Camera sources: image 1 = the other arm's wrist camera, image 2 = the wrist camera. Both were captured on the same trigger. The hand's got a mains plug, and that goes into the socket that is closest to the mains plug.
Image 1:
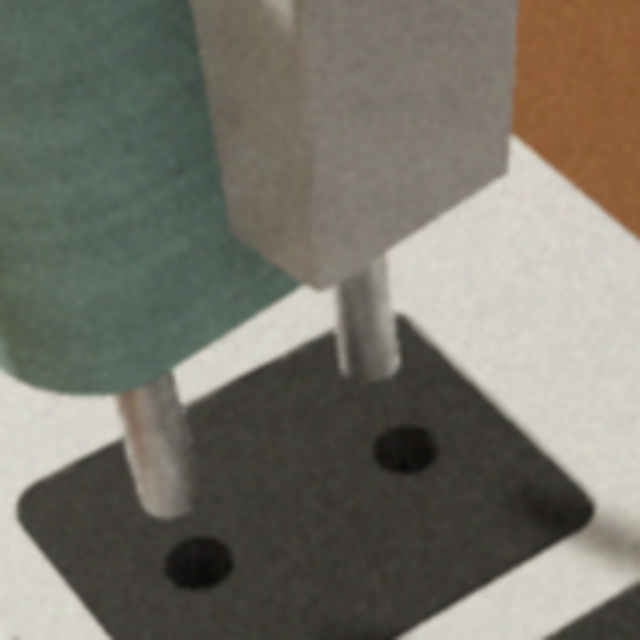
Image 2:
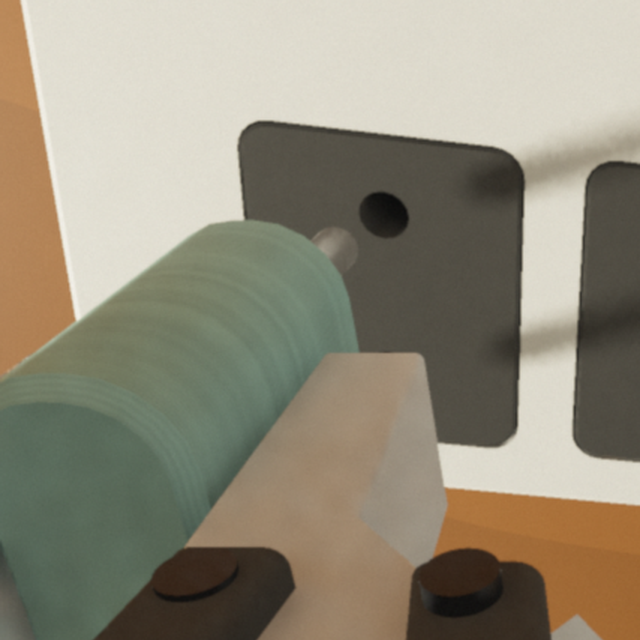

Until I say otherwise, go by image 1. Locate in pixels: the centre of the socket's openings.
x=305, y=505
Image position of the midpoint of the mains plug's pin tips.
x=274, y=432
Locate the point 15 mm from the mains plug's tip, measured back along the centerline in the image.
x=243, y=267
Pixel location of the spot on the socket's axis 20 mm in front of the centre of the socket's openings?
x=278, y=307
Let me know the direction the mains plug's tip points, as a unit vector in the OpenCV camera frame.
[0.05, 0.60, 0.80]
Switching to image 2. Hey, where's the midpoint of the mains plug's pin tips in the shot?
x=354, y=330
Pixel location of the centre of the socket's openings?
x=386, y=296
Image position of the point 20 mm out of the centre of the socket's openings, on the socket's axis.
x=333, y=381
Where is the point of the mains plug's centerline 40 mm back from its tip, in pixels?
x=176, y=551
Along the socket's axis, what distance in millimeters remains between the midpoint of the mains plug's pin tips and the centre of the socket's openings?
7.2 mm
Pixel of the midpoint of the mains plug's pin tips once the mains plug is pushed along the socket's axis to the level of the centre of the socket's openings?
x=372, y=302
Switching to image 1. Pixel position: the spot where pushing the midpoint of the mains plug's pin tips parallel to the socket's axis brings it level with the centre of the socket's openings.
x=284, y=498
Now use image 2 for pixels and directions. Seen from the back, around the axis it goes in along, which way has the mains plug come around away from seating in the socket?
Counterclockwise
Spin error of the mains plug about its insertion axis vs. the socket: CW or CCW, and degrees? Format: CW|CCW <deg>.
CCW 7
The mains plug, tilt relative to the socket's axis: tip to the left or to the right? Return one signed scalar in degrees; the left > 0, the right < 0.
-4
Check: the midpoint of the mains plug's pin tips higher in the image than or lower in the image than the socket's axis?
lower
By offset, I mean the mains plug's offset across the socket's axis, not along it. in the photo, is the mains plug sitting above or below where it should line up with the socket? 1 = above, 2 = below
2
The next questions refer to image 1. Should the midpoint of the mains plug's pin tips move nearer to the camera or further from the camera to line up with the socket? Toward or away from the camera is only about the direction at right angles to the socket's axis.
nearer
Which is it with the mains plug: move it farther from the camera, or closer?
Move it closer to the camera, 0.9 mm.
